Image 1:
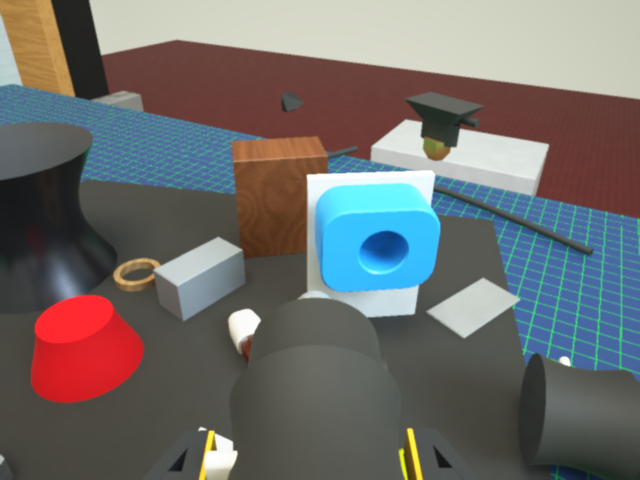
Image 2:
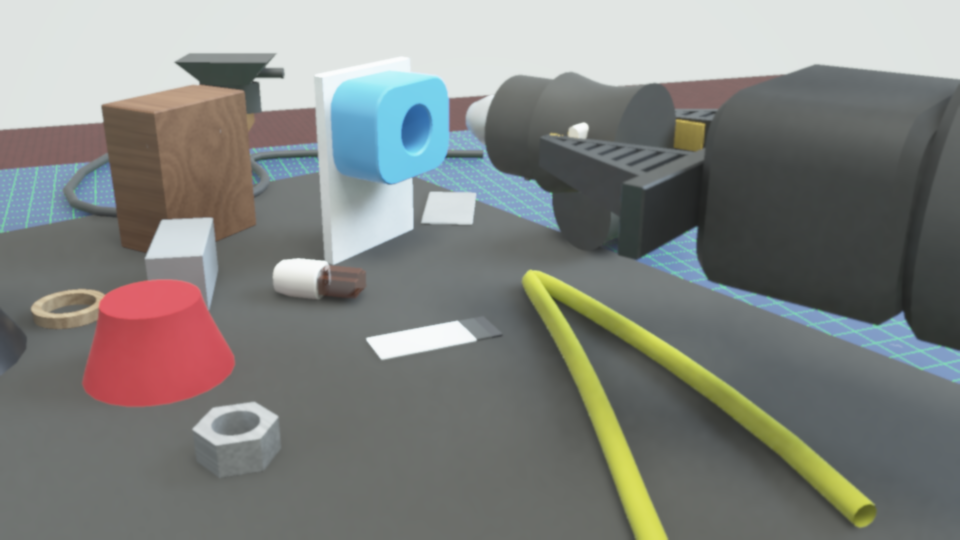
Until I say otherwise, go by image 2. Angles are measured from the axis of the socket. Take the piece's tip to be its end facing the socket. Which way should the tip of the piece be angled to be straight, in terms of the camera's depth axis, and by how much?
Toward the camera, 5°
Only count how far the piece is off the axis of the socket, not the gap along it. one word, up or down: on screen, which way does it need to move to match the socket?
down
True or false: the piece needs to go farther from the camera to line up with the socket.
True
